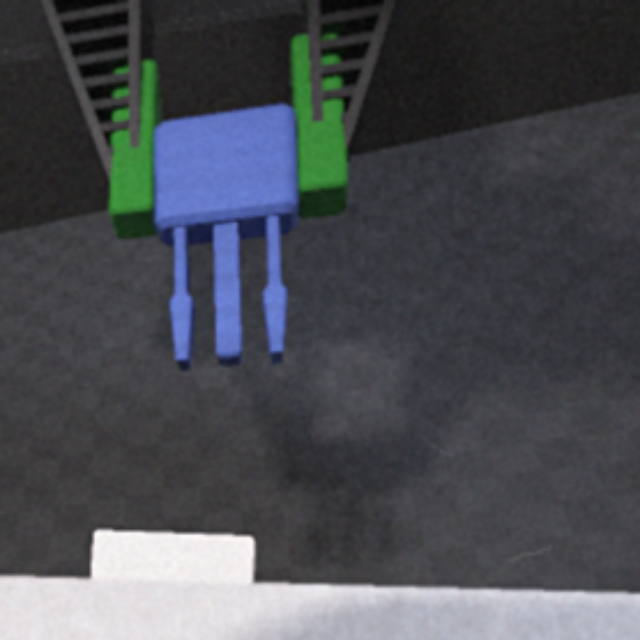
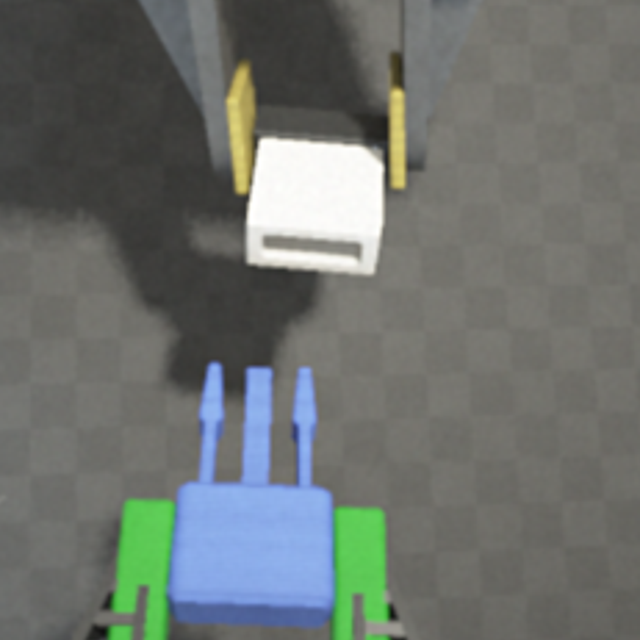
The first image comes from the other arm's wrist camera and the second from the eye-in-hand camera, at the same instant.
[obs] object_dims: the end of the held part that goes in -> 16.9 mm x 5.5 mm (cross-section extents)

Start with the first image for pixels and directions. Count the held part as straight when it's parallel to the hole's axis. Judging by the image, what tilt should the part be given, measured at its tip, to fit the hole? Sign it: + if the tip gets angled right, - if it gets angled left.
-4°

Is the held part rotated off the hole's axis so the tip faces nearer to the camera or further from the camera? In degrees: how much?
1° further

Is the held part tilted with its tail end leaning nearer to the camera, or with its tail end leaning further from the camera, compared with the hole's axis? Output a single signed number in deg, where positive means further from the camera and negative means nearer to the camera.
-1

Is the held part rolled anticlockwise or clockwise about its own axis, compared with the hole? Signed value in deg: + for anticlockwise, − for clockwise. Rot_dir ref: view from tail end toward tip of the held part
0

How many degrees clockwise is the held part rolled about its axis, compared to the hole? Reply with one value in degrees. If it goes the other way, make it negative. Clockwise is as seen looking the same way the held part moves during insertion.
0

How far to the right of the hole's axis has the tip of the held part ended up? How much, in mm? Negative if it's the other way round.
6.3

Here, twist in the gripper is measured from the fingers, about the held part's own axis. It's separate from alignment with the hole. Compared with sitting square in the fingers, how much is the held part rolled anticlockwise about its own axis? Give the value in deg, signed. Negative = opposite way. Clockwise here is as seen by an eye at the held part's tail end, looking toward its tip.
0

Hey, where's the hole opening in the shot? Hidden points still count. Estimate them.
(176, 538)

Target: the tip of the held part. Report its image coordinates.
(229, 361)

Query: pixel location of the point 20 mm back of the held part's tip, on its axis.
(226, 233)

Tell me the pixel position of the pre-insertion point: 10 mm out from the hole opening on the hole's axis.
(180, 471)

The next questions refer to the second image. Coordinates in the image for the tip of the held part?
(259, 377)

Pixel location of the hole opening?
(312, 249)

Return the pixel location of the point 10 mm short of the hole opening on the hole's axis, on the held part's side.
(307, 293)

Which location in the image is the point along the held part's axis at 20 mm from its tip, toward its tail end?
(254, 493)

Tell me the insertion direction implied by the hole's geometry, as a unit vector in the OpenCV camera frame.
[0.10, -0.75, 0.66]

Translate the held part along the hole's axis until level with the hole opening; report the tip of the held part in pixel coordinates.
(275, 250)

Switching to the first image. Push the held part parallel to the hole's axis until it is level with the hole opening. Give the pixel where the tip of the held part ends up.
(220, 541)

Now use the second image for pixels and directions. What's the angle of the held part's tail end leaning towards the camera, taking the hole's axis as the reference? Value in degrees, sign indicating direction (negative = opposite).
1

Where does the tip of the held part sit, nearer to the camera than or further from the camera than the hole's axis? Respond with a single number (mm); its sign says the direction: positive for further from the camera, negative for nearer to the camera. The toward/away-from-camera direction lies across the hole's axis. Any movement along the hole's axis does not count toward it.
1.1

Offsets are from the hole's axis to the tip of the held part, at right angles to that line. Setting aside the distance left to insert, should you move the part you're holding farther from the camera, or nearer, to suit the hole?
Nearer
